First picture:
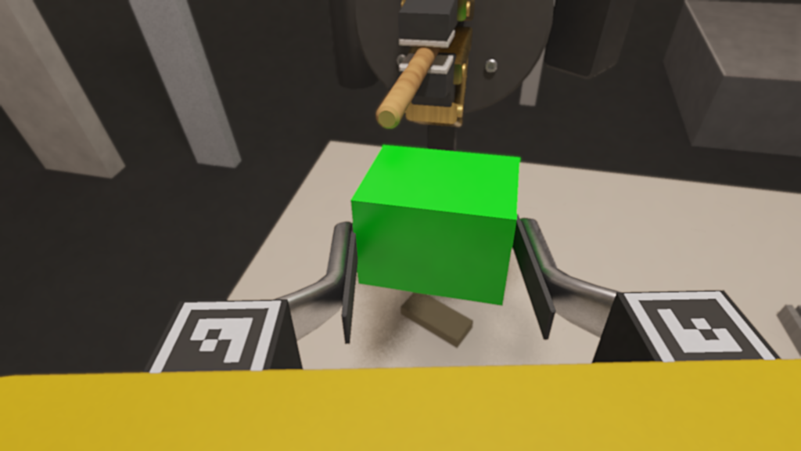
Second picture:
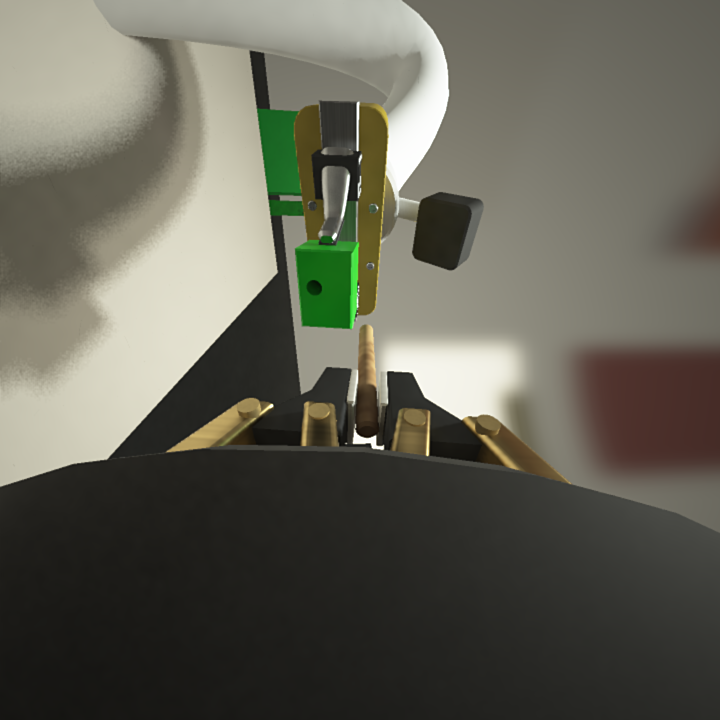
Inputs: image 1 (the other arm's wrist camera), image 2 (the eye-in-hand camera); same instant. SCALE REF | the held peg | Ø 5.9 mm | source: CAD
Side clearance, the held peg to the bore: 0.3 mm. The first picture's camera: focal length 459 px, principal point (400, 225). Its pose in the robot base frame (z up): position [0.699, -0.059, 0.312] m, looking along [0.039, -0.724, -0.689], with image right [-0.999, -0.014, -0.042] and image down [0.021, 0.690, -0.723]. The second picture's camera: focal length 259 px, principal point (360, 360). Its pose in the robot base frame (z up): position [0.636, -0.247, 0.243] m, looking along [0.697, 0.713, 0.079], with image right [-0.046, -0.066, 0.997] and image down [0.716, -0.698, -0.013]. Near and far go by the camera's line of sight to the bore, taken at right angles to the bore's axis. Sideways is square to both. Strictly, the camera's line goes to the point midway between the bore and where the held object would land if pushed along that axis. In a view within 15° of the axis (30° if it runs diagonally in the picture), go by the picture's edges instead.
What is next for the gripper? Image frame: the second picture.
Tilt the held peg's back end 2° left, pivoting on its tip. Move the held peg 27 mm left and 9 mm toward the camera. Then push it straight in.
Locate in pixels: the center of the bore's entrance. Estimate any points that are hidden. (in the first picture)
(453, 206)
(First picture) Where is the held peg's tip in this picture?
(386, 118)
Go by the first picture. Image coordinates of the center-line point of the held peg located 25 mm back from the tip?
(410, 80)
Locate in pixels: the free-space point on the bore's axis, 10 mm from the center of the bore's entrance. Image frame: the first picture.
(458, 186)
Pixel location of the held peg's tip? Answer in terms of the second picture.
(366, 329)
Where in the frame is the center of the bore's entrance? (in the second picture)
(314, 287)
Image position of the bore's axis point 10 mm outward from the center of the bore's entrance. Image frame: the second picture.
(308, 295)
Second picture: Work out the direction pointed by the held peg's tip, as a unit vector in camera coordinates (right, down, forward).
[0.02, -0.52, 0.86]
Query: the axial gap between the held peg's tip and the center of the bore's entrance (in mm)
1
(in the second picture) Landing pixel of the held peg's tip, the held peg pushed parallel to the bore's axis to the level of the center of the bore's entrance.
(366, 329)
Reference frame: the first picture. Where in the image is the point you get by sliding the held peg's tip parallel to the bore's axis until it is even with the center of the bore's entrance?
(386, 119)
